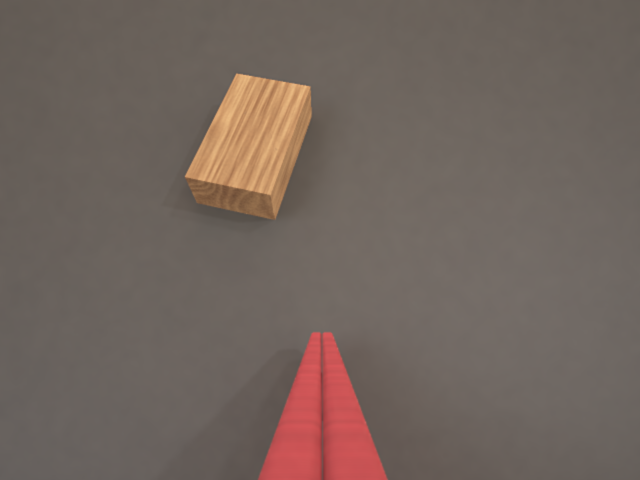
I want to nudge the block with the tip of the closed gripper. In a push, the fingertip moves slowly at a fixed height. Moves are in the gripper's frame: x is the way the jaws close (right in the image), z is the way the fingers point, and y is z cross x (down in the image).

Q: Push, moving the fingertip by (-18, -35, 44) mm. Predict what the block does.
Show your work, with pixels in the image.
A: The push goes from (321, 348) to (269, 188).
In the image, it goes mostly up.
The center of mass is at (254, 143).
The push's line passes through the center of mass.
Pushing up, through the center of mass, slides it with almost no turn.
Answer: It slides along with almost no turn.

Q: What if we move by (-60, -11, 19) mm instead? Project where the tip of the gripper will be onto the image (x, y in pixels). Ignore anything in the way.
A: (132, 285)

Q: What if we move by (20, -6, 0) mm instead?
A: (393, 330)
